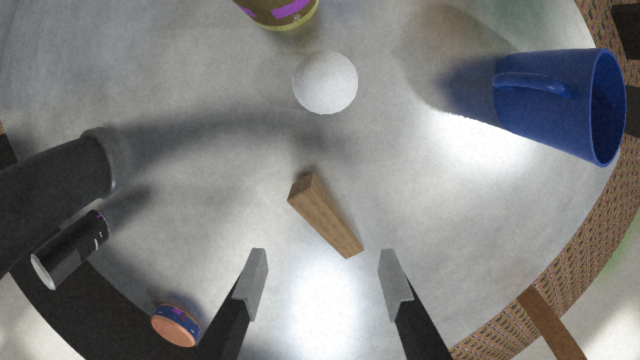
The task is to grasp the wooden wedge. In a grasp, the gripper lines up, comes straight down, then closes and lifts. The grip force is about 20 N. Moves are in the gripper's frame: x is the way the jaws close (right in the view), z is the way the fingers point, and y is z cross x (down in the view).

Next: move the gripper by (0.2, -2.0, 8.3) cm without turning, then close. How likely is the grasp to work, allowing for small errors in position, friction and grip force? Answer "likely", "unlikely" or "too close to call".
too close to call

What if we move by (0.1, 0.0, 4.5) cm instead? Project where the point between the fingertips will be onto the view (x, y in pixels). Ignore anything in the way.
(325, 223)

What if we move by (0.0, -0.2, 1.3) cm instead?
(323, 246)

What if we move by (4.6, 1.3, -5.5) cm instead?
(421, 348)

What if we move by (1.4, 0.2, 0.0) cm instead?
(346, 263)

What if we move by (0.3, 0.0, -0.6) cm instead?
(328, 269)

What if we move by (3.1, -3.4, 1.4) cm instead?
(378, 198)

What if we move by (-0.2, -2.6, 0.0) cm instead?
(319, 224)

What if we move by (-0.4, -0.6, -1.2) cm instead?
(314, 268)
